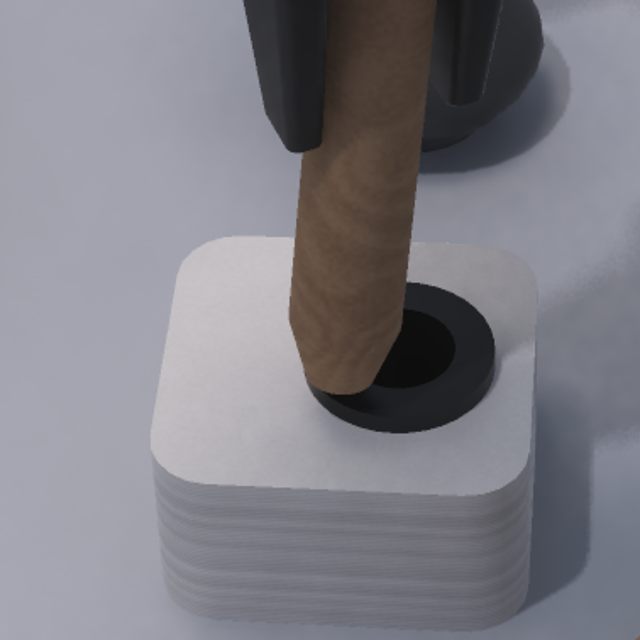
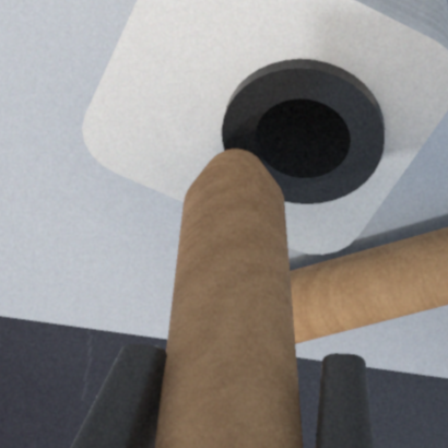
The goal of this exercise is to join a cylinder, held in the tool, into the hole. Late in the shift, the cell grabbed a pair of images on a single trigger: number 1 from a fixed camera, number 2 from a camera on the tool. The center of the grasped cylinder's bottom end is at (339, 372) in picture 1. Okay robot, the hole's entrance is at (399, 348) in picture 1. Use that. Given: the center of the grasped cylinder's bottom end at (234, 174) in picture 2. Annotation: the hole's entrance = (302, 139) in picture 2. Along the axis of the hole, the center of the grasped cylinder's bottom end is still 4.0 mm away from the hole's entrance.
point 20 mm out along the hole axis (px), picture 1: (396, 247)
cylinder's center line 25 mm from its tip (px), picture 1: (353, 231)
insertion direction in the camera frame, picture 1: [0.05, 0.78, 0.63]
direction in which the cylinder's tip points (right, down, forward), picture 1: [-0.06, 0.85, 0.53]
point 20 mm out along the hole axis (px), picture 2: (292, 215)
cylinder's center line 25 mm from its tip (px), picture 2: (232, 270)
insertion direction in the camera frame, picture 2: [0.05, -0.47, 0.88]
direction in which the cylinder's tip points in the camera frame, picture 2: [-0.10, -0.41, 0.91]
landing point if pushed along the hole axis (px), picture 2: (238, 160)
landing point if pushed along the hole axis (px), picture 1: (340, 392)
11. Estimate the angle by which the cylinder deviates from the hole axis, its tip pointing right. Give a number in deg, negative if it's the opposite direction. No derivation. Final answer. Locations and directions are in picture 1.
-6
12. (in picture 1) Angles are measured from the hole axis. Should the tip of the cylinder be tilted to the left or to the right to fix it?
The tip should be tilted to the right.
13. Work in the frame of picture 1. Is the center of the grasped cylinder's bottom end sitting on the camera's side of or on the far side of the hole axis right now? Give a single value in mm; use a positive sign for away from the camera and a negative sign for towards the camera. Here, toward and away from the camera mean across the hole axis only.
-8.6
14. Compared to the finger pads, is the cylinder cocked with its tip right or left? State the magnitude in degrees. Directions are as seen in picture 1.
8 deg left
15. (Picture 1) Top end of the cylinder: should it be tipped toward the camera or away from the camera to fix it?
toward
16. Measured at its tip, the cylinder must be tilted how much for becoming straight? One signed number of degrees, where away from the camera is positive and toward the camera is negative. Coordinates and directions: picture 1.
+7°
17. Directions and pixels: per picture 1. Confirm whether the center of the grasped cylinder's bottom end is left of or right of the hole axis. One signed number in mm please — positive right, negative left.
-8.6
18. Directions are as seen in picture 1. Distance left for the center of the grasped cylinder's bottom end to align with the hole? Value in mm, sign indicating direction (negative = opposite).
-8.6
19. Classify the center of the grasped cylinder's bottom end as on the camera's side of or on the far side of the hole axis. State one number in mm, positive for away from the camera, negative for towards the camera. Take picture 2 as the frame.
6.8
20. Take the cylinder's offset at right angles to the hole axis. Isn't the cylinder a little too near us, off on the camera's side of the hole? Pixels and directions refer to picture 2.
No
